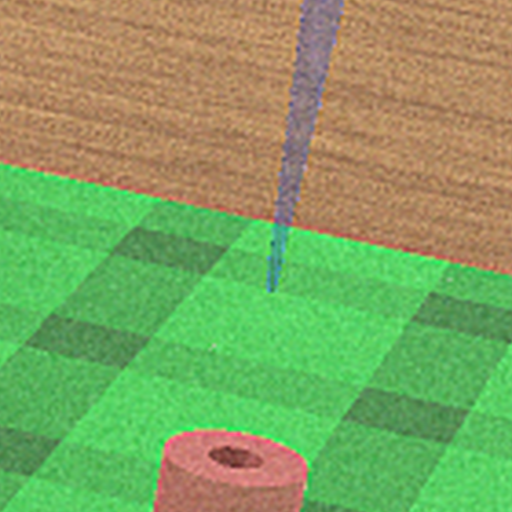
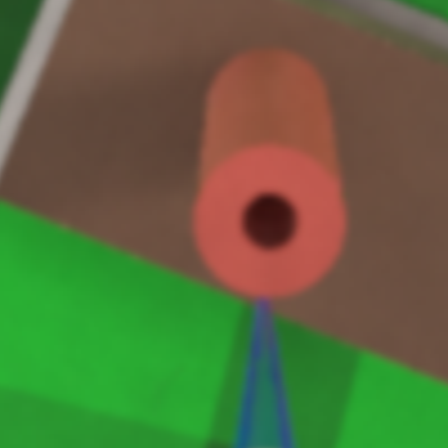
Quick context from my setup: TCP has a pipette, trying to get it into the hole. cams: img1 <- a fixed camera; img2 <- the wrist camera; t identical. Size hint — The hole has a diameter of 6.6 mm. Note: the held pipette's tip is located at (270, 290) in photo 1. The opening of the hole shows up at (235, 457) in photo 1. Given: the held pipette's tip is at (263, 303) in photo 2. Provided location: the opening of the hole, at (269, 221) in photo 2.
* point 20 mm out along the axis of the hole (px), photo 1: (264, 298)
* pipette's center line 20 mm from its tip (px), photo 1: (300, 125)
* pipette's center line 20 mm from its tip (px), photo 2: (264, 370)
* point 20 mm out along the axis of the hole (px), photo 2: (270, 274)
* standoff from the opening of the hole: 20 mm
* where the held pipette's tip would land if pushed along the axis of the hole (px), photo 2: (263, 246)
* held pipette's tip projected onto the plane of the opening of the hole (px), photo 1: (241, 449)
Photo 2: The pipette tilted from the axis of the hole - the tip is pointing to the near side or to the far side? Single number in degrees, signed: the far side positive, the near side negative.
0
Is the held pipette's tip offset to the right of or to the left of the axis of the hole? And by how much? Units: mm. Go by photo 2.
1 mm left
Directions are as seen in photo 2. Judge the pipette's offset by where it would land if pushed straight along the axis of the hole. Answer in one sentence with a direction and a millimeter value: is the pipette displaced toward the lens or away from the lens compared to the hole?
It is displaced 3 mm away from the lens.
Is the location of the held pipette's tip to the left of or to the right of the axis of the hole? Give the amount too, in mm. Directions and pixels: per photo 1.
0 mm
